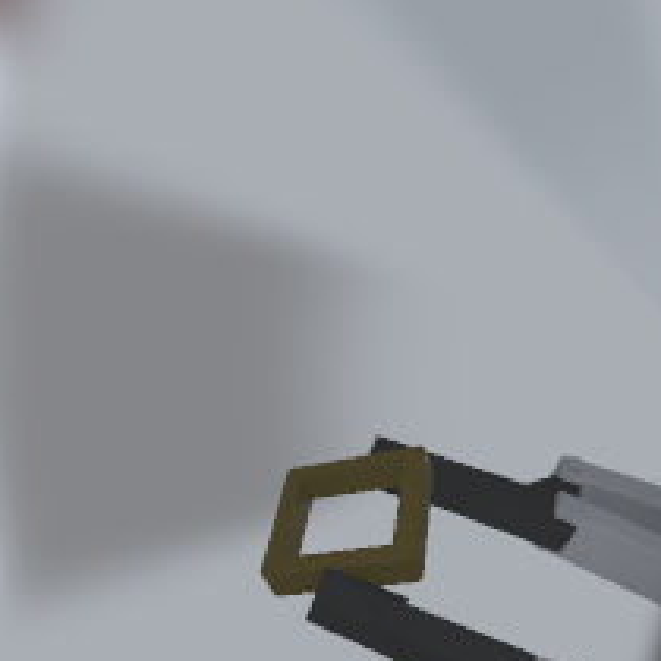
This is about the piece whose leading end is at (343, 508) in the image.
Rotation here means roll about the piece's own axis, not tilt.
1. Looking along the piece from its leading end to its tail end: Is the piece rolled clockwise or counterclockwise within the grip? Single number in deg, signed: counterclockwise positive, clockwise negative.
6.0
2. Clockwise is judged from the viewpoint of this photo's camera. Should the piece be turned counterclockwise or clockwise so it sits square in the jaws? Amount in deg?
6.0° clockwise
